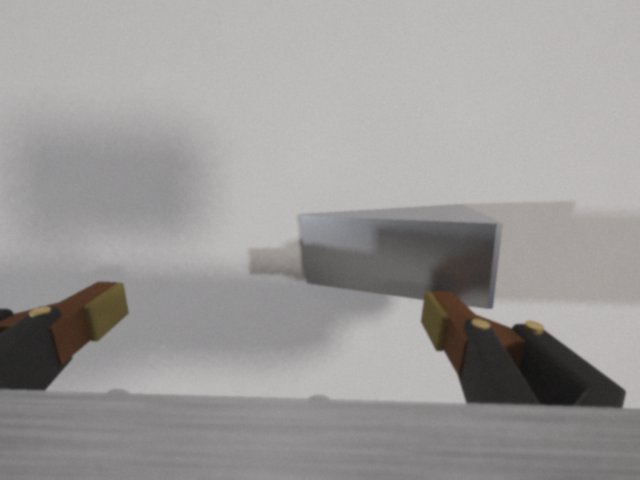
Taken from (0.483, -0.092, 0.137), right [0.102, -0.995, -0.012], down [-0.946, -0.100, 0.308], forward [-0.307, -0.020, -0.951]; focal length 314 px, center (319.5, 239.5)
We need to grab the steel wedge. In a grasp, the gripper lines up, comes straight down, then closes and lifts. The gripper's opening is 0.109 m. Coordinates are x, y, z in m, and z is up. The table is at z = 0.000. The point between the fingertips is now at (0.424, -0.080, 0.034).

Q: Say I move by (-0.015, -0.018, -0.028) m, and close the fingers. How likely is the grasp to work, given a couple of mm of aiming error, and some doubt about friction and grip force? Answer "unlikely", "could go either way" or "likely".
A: unlikely

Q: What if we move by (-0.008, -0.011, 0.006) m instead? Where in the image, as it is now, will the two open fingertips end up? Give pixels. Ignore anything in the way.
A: (150, 328) and (454, 337)

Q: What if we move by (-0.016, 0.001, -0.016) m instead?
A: (150, 312) and (401, 319)

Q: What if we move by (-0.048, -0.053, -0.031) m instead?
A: (275, 362) and (488, 368)

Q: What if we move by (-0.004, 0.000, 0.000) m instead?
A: (128, 307) and (420, 315)
